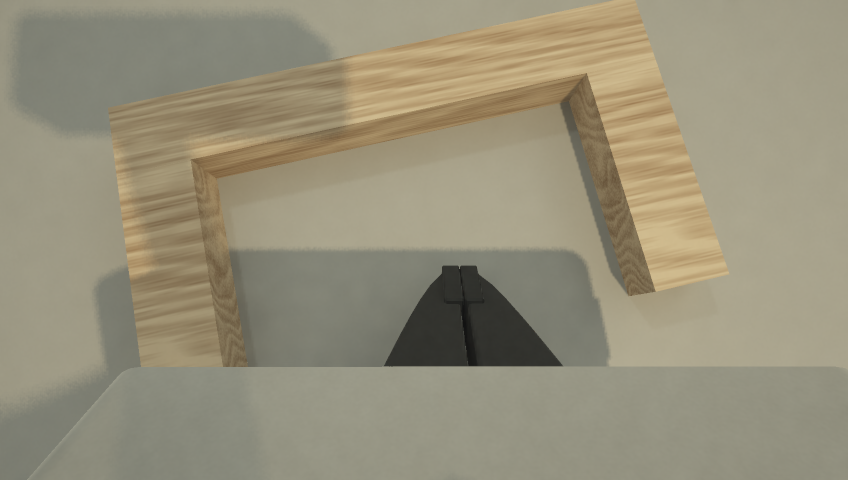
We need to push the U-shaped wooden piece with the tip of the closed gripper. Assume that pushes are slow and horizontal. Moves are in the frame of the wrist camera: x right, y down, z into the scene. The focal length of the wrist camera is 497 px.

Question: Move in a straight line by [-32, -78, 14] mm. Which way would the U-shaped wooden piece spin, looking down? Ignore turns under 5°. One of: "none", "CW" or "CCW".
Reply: none
